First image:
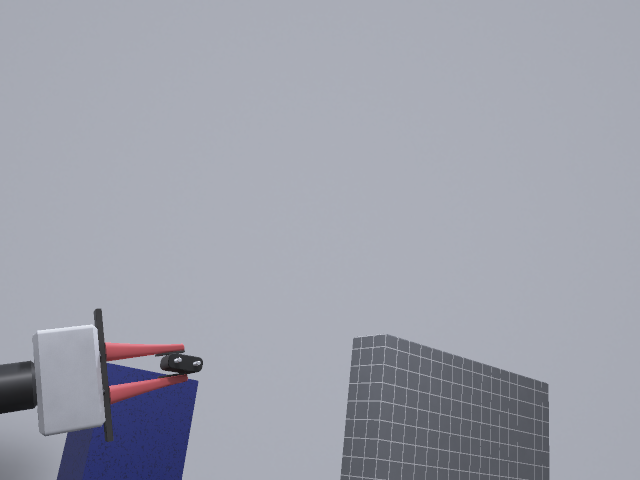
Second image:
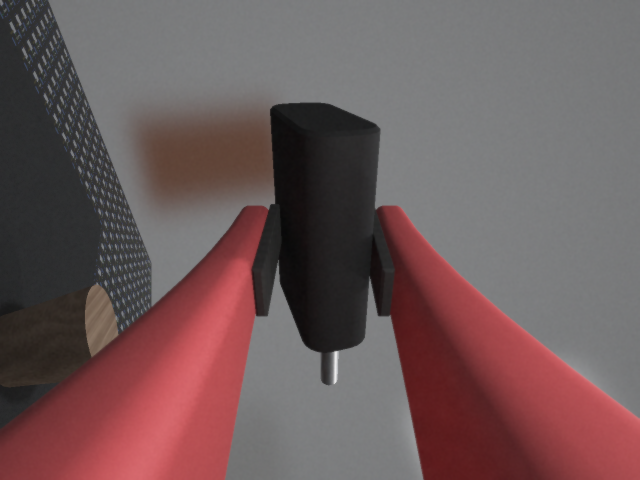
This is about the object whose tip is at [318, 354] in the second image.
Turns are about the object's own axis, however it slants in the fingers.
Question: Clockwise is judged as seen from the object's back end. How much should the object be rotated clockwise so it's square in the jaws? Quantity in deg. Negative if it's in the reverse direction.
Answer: 17
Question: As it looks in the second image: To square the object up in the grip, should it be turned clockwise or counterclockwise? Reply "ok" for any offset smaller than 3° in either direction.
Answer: Clockwise
